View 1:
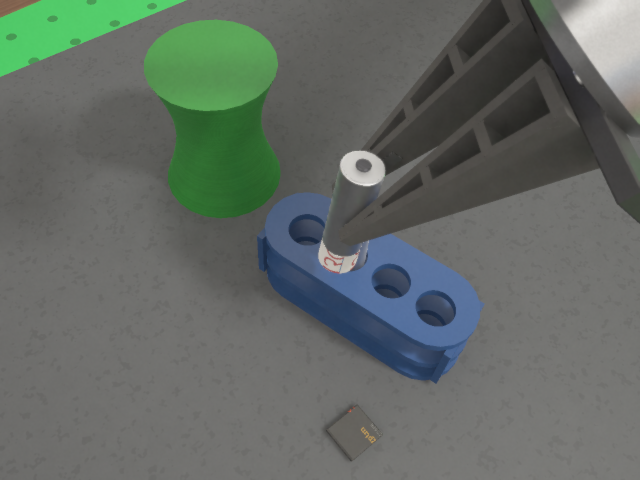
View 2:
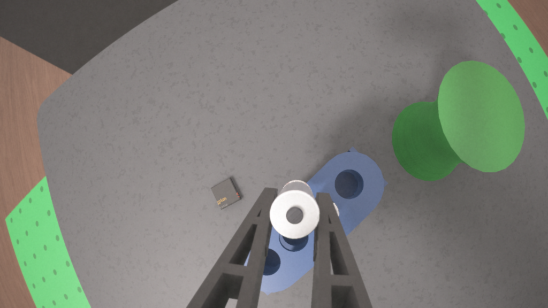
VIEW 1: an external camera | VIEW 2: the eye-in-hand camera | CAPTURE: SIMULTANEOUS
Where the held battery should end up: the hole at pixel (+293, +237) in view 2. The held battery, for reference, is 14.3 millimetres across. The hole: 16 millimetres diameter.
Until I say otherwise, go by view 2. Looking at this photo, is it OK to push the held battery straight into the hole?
No. Swing the held battery's tail end 6 deg toward the top of the picture, pivoting on its tip. Shift the held battery 2.3 mm to the left and 23.1 mm toward the bottom of the picture. Then push it straight in.
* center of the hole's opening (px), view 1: (391, 280)
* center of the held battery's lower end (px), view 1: (337, 257)
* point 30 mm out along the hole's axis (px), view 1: (402, 239)
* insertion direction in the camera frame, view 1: [-0.05, 0.55, 0.83]
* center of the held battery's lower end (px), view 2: (296, 195)
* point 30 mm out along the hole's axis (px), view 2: (290, 248)
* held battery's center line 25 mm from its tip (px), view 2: (295, 202)
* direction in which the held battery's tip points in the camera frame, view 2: [0.09, 0.03, 1.00]
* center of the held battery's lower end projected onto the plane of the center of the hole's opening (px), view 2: (298, 194)
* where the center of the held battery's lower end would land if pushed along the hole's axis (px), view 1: (333, 284)
